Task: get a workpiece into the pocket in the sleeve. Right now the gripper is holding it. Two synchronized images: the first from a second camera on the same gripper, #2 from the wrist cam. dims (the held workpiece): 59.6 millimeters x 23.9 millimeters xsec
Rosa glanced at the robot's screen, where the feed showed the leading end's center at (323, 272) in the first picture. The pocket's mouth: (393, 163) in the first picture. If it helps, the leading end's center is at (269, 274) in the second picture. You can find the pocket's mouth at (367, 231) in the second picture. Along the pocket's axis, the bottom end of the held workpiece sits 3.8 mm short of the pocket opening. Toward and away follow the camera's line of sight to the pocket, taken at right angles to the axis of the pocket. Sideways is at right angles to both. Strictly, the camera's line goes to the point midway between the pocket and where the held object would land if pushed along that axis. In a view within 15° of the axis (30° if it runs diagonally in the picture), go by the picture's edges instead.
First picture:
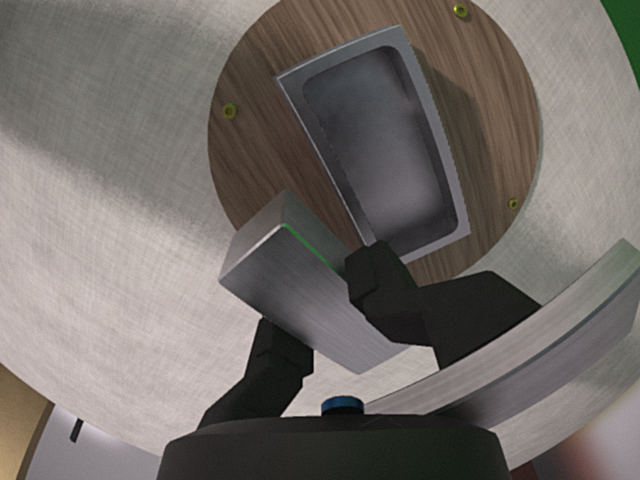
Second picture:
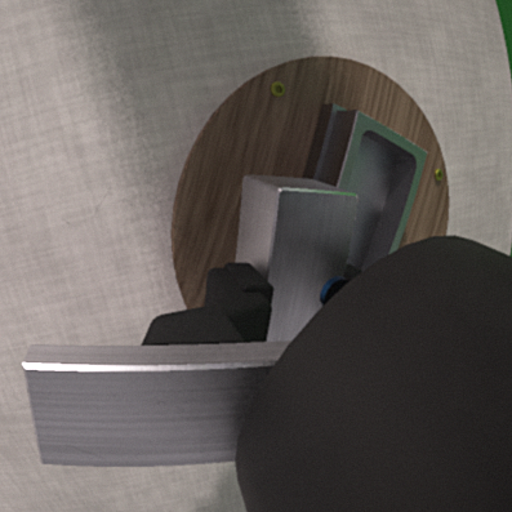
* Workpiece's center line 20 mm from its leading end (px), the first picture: (329, 316)
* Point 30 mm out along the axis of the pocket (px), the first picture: (433, 204)
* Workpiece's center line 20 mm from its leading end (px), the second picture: (298, 303)
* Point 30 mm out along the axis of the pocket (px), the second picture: (426, 260)
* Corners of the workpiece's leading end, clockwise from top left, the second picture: (244, 176), (313, 180), (283, 350), (222, 356)
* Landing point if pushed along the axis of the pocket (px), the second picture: (264, 269)
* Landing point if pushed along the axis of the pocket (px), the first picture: (323, 266)

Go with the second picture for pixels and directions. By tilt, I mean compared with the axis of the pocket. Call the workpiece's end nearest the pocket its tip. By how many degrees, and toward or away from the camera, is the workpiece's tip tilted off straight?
2 degrees, toward the camera.

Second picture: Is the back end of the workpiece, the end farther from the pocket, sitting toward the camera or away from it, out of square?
Away from it

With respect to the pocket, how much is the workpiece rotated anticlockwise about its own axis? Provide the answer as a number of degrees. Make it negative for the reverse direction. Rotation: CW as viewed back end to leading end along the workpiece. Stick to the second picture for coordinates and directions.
14

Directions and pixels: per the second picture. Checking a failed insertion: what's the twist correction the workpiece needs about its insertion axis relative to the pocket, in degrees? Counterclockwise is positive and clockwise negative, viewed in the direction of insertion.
-14°

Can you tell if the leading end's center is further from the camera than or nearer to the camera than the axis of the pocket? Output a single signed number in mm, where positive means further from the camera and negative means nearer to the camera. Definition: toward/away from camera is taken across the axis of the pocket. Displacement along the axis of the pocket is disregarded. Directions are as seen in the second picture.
-29.3

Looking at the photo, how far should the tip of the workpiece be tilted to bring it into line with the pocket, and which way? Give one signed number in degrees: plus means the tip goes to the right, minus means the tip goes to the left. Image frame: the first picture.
2°

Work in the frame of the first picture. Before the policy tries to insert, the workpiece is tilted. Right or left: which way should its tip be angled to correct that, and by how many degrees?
Right, 2 degrees
